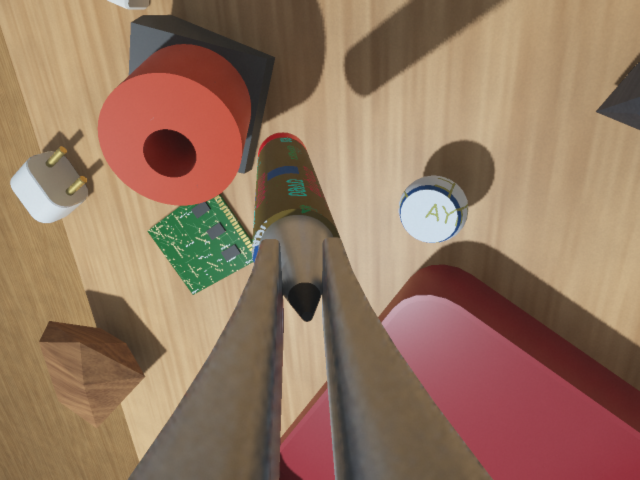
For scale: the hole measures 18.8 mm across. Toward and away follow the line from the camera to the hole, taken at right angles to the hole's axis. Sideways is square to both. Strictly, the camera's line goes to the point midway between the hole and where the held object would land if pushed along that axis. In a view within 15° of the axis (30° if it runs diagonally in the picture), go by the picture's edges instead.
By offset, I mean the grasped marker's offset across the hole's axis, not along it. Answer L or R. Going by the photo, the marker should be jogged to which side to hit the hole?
L

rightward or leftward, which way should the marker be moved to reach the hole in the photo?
leftward

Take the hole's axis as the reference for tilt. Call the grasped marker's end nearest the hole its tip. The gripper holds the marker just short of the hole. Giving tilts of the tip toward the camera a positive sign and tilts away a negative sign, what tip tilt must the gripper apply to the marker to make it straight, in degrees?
+12°

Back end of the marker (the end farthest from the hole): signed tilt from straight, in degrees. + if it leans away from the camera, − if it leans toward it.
-12°
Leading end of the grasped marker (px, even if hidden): x=282, y=156
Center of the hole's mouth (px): x=169, y=154
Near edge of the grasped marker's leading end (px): x=289, y=135
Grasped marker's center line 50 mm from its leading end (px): x=289, y=200
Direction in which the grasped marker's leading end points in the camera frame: [-0.11, -0.39, 0.91]
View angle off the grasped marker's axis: 13°
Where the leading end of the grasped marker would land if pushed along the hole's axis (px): x=283, y=152
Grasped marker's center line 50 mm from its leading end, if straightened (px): x=279, y=234
